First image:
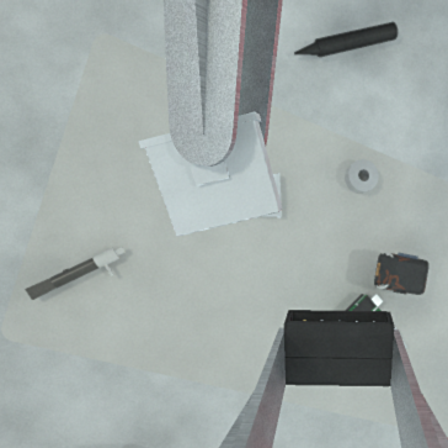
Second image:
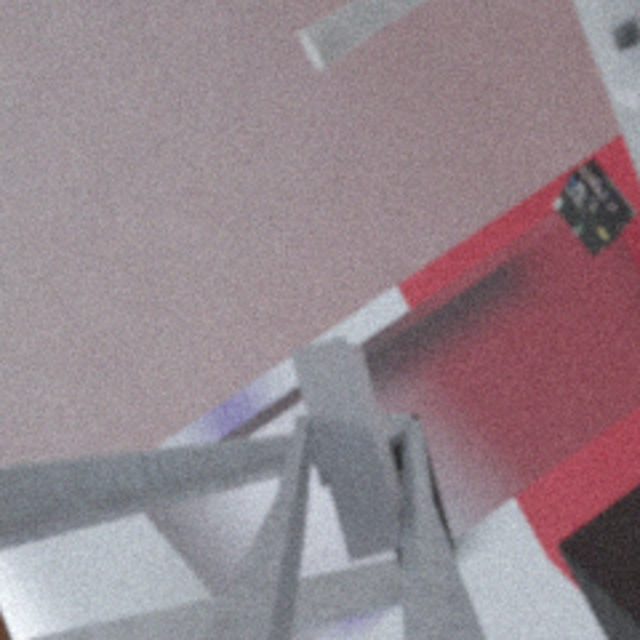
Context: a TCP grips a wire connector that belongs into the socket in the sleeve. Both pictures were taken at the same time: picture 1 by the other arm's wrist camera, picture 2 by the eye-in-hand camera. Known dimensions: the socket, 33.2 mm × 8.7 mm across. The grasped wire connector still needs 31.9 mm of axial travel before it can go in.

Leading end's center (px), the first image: (230, 222)
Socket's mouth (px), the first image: (339, 316)
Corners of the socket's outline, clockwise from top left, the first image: (292, 311), (386, 312), (388, 322), (289, 320)
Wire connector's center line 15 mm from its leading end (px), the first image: (215, 174)
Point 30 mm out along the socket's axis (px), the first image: (340, 229)
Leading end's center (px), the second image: (362, 433)
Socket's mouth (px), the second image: (414, 524)
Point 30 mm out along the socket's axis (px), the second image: (416, 588)
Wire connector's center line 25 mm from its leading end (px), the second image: (349, 446)
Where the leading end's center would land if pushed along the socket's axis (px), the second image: (367, 386)
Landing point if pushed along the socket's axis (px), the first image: (237, 316)
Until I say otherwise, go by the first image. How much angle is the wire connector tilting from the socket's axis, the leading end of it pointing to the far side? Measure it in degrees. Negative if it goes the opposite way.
-3
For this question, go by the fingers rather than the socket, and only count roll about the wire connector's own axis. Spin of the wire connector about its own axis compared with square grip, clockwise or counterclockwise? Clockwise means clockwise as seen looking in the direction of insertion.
Counterclockwise
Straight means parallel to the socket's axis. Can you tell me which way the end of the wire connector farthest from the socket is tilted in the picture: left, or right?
Left
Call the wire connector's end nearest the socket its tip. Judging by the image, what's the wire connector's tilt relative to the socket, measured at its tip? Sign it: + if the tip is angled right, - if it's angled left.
14°
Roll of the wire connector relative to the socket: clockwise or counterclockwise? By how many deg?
Counterclockwise, 1°
